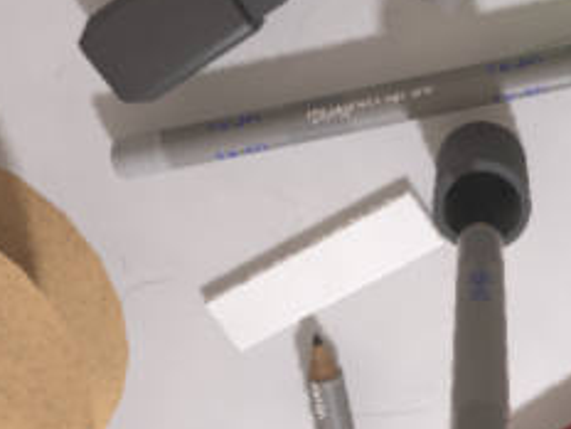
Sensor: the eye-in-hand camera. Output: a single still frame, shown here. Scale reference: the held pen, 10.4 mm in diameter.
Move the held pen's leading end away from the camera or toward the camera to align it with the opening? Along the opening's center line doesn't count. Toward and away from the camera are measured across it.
toward
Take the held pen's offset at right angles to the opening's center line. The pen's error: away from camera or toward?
Away from the camera.
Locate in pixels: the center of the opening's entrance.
(481, 207)
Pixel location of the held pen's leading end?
(480, 222)
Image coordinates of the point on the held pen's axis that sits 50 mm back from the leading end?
(480, 324)
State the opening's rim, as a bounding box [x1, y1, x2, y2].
[443, 171, 520, 242]
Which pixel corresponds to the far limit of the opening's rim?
(481, 243)
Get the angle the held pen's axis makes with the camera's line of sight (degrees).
24°
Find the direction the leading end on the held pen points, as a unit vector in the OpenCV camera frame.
[0.00, -0.46, 0.89]
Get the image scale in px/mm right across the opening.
4.2
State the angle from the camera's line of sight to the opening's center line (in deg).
23°
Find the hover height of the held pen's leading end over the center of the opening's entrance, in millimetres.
2 mm
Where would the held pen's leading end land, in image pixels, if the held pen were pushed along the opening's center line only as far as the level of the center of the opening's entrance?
(480, 219)
